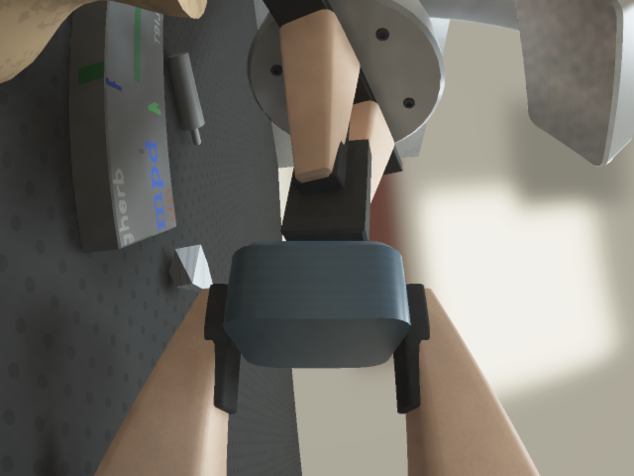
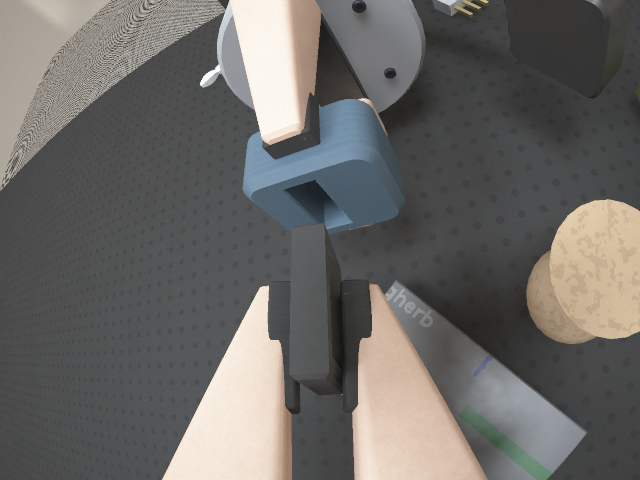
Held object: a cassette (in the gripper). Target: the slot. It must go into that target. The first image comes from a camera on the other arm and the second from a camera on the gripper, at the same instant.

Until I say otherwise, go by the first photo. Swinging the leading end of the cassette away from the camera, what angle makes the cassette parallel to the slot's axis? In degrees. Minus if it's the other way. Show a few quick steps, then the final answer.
Leading end at [324, 240]
10 mm back along its center line: [327, 210]
If it were straight, that would be at [323, 211]
The difference has a component of 0.9 px closer to the camera
At about 2.13 px/mm, that's 0.9 / 2.13 = 0.4 mm
Its rear end leans asin(0.4 / 10) = 2° that way, so its leading end points farther from the camera
Answer: -2

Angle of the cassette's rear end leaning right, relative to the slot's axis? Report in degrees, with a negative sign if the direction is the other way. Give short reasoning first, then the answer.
Leading end at [324, 240]
10 mm back along its center line: [327, 210]
If it were straight, that would be at [323, 211]
The difference has a component of 4.0 px right
At about 3.44 px/mm, that's 4.0 / 3.44 = 1.2 mm
Its rear end leans asin(1.2 / 10) = 7° that way, so its leading end points left
Answer: 7

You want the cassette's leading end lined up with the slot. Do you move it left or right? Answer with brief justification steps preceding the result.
Leading end at [324, 240], slot at [317, 283]
Gap along the axis ≈ 13.2 mm
Pushed straight in, it lands at [324, 283]
Its miss has a component of 7.4 px right
Scale that way ≈ 3.91 px/mm
Offset = 7.4 / 3.91 = 1.9 mm
Answer: Left

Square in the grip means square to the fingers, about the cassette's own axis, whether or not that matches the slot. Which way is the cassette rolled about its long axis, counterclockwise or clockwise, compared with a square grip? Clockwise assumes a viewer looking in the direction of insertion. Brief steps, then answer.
Across its leading end, its midline runs from [287, 241] to [363, 238]
Square in the fingers, that would run from [290, 245] to [361, 234]
So it's rolled about 12° counterclockwise
Answer: Counterclockwise

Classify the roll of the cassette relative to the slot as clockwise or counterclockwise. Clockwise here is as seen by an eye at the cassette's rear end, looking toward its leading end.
Clockwise
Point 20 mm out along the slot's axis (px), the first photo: [317, 220]
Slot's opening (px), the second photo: [320, 207]
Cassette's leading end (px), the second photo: [318, 248]
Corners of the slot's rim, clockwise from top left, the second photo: [284, 190], [314, 181], [351, 222], [324, 228]
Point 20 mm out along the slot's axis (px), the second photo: [322, 275]
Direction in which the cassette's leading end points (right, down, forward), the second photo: [-0.02, -0.84, 0.54]
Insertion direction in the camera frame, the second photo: [-0.03, -0.90, 0.43]
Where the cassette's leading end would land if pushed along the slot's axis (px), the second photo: [317, 204]

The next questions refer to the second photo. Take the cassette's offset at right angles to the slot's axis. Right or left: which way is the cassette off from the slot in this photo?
It's off to the left.

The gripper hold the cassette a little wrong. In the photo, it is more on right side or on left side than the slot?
Left side
